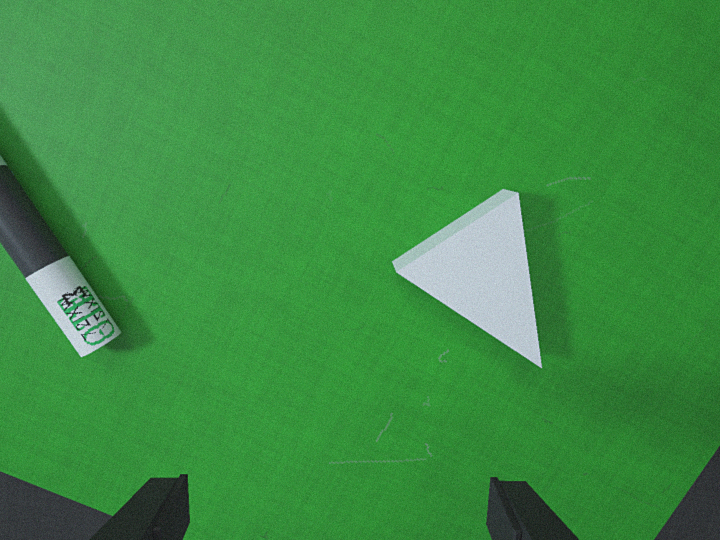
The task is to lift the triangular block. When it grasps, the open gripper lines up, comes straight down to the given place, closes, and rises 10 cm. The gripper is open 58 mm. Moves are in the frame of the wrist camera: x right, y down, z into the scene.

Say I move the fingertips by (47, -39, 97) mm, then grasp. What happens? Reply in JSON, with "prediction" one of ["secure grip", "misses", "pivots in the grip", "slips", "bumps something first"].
{"prediction": "secure grip"}

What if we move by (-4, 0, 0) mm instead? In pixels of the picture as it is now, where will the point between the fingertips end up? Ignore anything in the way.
(320, 498)
